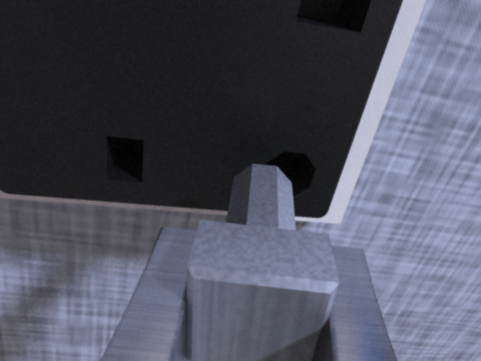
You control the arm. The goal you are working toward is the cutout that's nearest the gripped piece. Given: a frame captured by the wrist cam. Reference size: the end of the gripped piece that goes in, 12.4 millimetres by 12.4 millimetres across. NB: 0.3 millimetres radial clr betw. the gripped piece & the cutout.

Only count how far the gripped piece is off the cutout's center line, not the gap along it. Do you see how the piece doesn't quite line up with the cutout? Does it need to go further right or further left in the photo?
It needs to go further right.

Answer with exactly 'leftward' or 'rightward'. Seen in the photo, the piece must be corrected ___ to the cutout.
rightward

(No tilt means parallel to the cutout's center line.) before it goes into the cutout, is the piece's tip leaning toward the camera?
no

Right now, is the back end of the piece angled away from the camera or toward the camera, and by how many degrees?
Toward the camera, 4.4 degrees

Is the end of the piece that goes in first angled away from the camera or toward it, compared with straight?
away

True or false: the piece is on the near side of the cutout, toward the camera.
True

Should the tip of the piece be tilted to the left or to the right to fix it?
The tip should be tilted to the left.

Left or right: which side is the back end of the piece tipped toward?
Left

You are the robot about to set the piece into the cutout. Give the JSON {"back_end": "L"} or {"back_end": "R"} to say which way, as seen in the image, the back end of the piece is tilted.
{"back_end": "L"}
